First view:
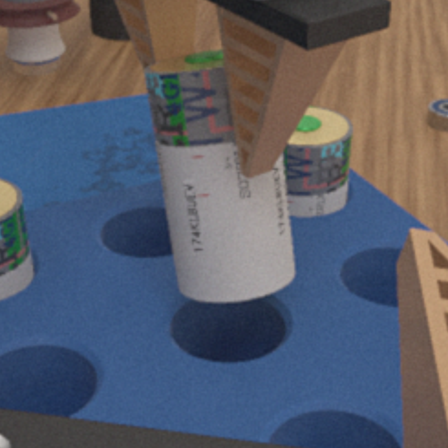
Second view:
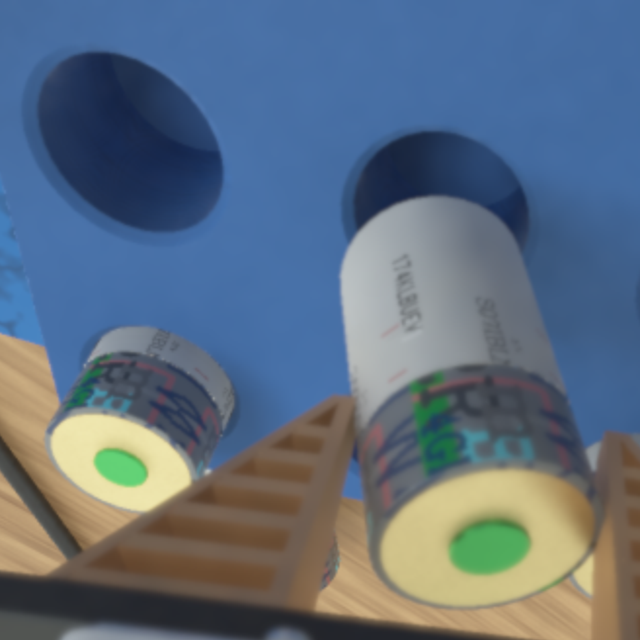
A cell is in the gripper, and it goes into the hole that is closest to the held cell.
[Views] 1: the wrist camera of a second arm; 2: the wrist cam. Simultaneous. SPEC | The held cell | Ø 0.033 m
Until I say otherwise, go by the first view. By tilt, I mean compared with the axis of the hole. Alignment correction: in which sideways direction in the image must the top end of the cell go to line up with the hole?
Right
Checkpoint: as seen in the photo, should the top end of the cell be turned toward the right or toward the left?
right
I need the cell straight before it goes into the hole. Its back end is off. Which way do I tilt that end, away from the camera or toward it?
Toward the camera.
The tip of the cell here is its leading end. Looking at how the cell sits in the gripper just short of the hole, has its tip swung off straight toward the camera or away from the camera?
Its tip has swung 13° toward the camera.
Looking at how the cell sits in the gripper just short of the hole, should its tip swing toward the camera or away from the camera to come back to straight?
Its tip should swing 13° away from the camera.
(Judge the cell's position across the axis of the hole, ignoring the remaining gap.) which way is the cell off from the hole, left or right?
right
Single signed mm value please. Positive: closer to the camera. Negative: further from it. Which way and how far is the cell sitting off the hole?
-2.2
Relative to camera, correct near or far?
Near
